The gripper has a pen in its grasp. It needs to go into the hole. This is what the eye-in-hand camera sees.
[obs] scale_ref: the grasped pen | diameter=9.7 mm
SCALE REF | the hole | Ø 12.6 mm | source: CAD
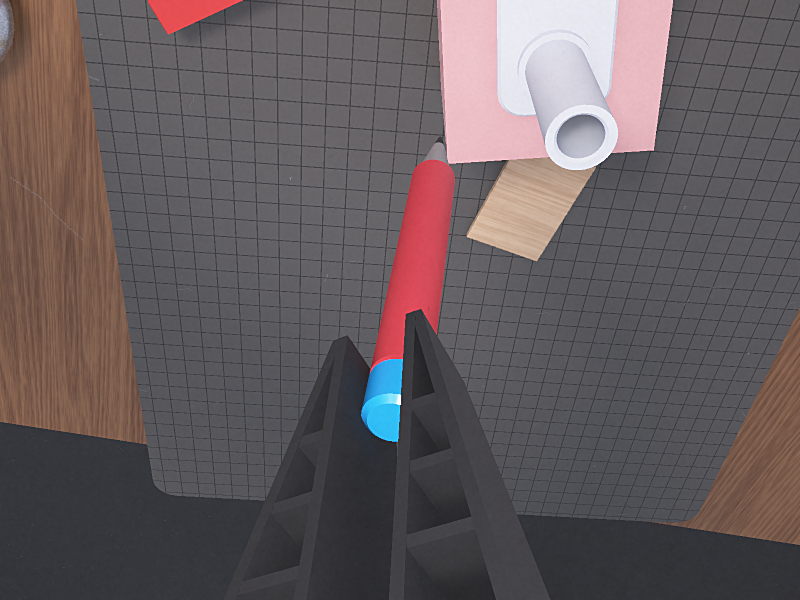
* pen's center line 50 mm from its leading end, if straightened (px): (449, 256)
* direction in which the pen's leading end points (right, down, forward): [0.11, -0.58, 0.80]
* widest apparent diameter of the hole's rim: 50 px
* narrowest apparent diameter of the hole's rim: 42 px
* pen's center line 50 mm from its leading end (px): (422, 246)
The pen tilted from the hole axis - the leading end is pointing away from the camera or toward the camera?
away
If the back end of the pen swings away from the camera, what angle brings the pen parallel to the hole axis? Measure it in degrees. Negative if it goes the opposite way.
4
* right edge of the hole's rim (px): (605, 132)
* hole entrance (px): (581, 138)
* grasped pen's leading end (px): (440, 138)
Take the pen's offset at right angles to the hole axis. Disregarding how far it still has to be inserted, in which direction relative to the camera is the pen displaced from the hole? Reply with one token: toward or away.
toward
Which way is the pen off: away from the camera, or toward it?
toward
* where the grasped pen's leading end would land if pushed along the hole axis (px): (438, 119)
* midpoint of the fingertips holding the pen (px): (399, 361)
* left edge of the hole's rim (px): (557, 144)
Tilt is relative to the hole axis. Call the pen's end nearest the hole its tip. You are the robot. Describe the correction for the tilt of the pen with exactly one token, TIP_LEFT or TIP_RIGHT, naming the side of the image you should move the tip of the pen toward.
TIP_LEFT
